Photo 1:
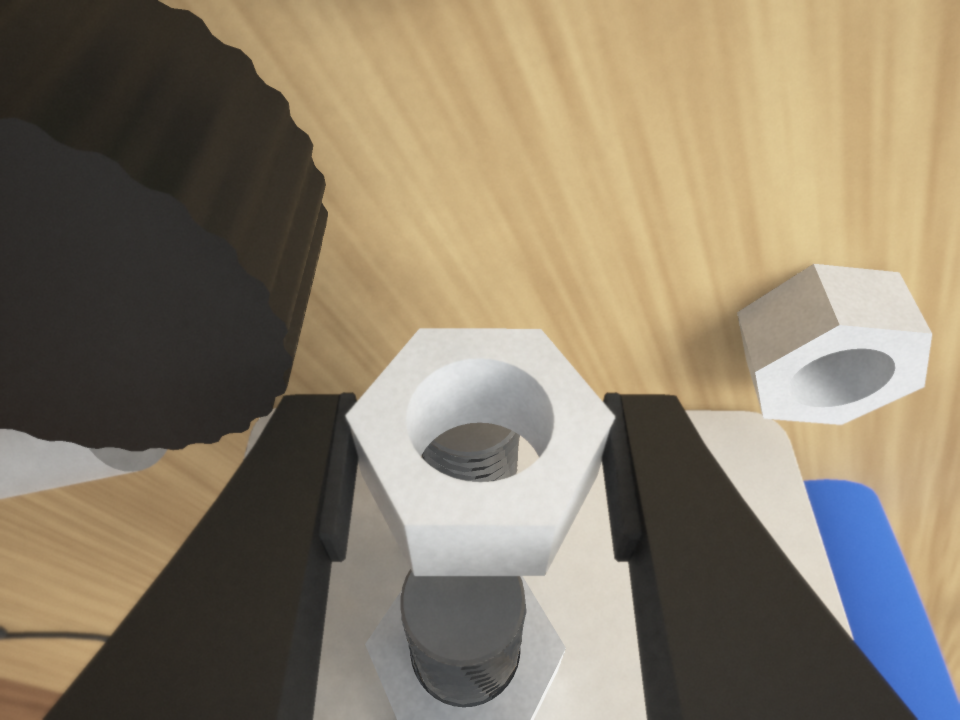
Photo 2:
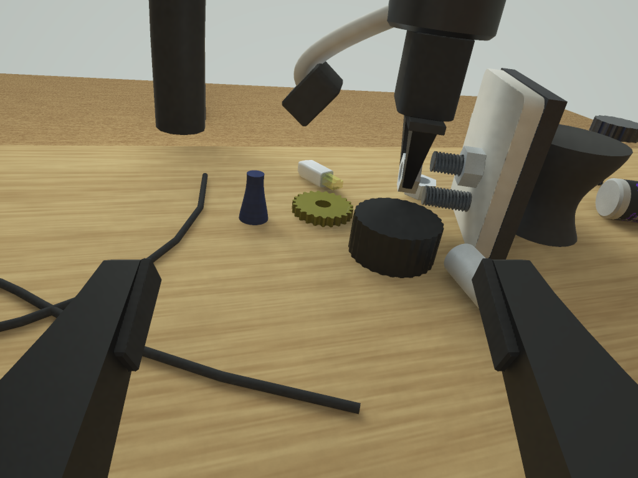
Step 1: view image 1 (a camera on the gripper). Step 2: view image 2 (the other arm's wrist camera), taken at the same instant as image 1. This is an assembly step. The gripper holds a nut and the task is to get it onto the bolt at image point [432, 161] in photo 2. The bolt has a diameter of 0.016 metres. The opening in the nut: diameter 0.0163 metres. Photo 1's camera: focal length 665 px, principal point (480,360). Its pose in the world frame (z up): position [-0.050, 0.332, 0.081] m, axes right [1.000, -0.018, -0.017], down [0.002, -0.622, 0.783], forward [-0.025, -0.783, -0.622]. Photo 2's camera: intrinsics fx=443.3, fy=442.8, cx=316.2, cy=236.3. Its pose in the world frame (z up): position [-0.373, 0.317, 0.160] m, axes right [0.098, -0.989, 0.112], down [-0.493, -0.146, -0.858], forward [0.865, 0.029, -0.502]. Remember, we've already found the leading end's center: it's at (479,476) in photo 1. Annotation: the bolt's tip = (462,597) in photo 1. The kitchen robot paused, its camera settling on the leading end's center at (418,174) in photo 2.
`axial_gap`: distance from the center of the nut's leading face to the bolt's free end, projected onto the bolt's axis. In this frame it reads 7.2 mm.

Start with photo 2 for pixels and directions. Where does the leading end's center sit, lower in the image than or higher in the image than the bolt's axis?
Lower
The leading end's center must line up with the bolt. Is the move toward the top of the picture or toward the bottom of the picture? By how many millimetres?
Up, 11.3 mm
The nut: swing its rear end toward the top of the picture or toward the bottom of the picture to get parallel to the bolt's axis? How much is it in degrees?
0 deg
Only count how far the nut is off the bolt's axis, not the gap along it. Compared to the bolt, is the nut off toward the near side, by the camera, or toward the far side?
Toward the far side, 6.0 mm.
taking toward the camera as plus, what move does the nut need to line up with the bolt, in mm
+6.0 mm
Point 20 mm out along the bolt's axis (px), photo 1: (459,528)
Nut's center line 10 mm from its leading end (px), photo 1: (480,433)
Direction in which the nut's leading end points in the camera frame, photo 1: [-0.01, 0.63, 0.78]
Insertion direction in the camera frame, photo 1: [0.00, 0.62, 0.78]
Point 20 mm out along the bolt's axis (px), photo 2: (405,157)
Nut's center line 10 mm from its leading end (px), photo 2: (405,172)
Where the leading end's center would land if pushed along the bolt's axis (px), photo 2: (427,176)
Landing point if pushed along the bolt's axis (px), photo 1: (479,502)
